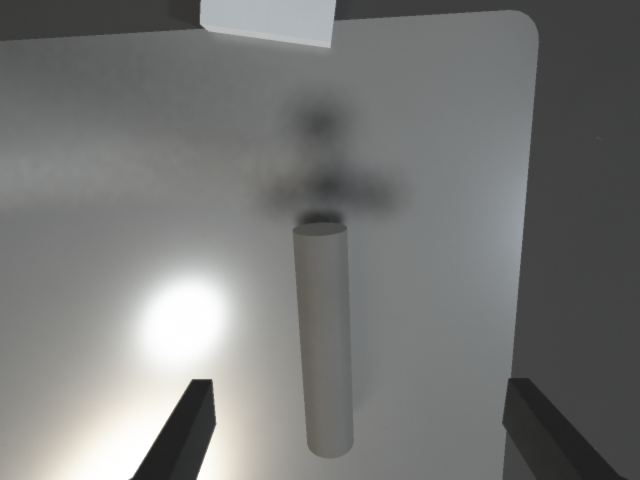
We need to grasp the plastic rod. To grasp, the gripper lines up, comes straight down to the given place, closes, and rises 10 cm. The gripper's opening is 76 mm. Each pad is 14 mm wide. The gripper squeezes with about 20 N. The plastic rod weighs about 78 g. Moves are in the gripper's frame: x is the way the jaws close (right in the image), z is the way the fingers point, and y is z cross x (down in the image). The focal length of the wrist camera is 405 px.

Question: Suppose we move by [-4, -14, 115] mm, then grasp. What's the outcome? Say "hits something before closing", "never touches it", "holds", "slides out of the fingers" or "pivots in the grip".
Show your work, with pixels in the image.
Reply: Open fingertips: [259, 235] and [404, 234]
Their height above the table: 16 mm
Way in: clear.
The fingers overlap it by 13 mm from their tips.
Width at the pads: 28 mm
Once gripped, the pads press on it about 5° from head-on.
Weight: about 78 g
Center of mass: [325, 342], 64 mm horizontally from the middle of where it's gripped
The pads can hold that.
Answer: holds

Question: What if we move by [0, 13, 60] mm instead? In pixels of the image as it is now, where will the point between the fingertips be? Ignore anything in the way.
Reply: [345, 332]
